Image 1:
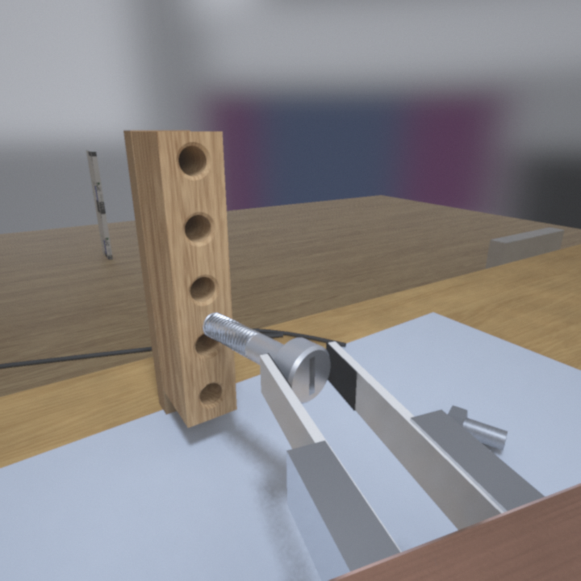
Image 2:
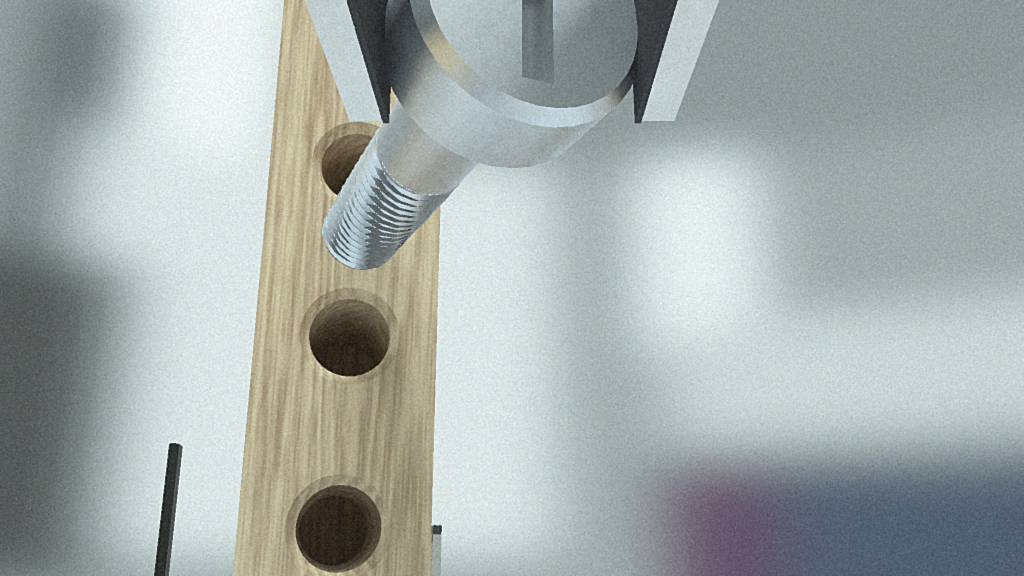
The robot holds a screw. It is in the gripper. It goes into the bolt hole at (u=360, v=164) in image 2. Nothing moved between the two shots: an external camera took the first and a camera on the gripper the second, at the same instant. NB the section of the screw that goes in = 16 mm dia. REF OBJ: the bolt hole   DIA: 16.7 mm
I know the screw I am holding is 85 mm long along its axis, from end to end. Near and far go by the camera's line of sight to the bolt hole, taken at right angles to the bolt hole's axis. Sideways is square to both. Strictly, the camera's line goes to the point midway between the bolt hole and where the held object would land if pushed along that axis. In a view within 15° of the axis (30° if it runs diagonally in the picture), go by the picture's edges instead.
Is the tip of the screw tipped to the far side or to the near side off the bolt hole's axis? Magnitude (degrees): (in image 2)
near side, 1°
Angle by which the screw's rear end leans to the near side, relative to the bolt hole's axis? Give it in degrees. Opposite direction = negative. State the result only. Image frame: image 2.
-1
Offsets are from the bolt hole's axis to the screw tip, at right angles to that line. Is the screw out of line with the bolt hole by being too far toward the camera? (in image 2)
Yes
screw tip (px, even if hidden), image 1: (213, 324)
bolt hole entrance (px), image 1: (204, 290)
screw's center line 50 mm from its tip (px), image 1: (265, 351)
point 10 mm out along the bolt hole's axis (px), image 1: (210, 295)
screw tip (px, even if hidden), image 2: (359, 234)
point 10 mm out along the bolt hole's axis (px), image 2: (362, 144)
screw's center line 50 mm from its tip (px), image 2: (440, 129)
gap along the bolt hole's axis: 9 mm
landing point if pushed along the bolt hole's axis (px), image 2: (357, 249)
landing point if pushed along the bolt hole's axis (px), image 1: (207, 318)
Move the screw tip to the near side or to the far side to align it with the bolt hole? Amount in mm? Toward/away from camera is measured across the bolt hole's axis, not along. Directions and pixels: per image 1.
near side, 15 mm
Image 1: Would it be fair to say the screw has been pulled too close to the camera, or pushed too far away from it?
pushed
